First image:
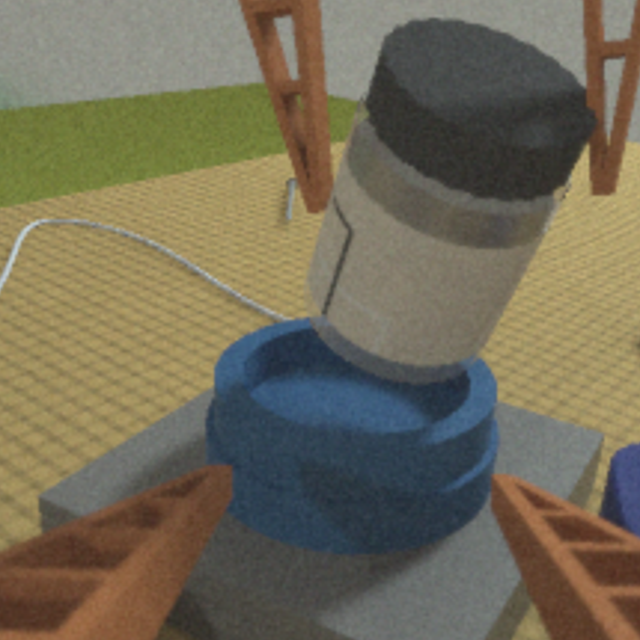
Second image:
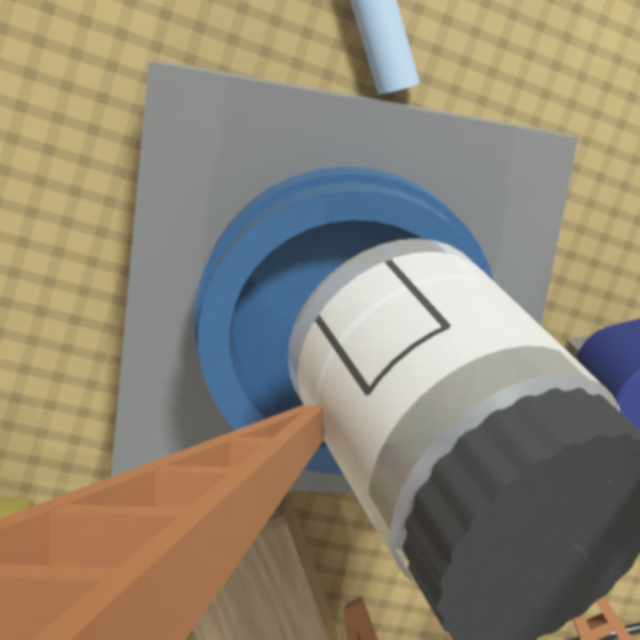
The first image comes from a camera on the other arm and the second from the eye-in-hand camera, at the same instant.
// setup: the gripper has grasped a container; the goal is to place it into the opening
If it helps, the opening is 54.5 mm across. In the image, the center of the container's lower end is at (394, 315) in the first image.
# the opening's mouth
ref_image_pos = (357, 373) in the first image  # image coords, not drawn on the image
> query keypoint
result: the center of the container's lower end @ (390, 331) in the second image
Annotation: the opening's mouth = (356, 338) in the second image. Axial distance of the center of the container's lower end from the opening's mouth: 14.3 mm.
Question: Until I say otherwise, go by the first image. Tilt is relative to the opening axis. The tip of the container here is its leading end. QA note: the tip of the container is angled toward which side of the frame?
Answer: Left
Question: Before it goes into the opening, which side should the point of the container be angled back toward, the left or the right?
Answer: It should be angled back toward the right.
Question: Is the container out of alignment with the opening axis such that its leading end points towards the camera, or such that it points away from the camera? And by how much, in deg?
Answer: 20° away
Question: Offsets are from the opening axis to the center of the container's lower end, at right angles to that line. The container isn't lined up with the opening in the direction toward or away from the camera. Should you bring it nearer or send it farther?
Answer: Nearer
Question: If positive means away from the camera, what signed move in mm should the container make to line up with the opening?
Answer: -4.0 mm
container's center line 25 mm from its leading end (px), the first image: (426, 236)
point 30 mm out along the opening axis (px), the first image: (365, 256)
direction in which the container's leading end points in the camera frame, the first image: [-0.29, 0.67, 0.68]
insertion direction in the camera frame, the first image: [-0.08, 0.91, 0.42]
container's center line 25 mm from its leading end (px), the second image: (444, 399)
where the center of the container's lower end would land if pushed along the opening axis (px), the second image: (383, 311)
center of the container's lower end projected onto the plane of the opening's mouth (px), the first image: (389, 368)
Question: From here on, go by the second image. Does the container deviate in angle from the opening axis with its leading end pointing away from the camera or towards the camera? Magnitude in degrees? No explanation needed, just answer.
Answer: 19° towards
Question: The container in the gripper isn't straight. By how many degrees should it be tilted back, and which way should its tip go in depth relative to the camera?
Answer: 19°, tip away from the camera
